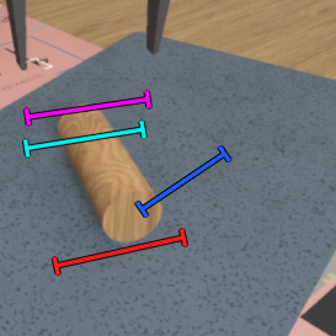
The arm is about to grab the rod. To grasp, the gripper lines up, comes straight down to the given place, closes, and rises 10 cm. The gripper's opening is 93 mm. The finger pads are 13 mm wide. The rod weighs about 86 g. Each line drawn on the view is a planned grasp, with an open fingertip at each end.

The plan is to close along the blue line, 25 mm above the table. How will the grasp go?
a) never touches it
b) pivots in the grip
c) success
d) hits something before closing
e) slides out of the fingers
d
